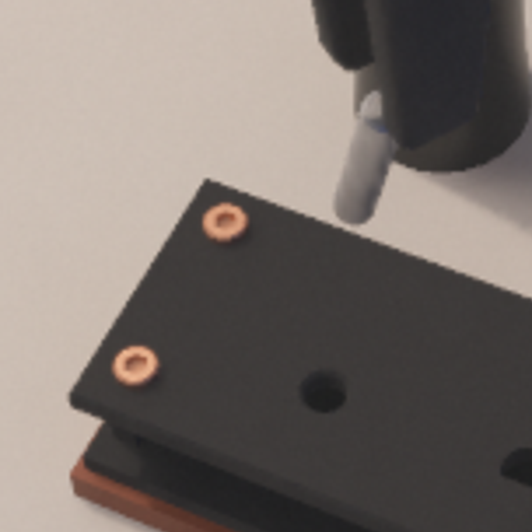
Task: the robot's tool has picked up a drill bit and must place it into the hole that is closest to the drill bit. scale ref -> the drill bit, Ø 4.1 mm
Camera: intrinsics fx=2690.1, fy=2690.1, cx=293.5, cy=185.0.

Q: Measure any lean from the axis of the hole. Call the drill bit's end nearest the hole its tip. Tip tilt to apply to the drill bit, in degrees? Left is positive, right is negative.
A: -8°
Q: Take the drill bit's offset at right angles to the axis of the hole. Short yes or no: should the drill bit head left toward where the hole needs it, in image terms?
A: Yes
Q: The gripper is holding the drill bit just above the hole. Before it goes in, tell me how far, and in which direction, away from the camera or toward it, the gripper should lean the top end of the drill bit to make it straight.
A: 15 degrees, away from the camera
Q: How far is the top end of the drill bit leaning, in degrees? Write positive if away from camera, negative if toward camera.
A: -15°
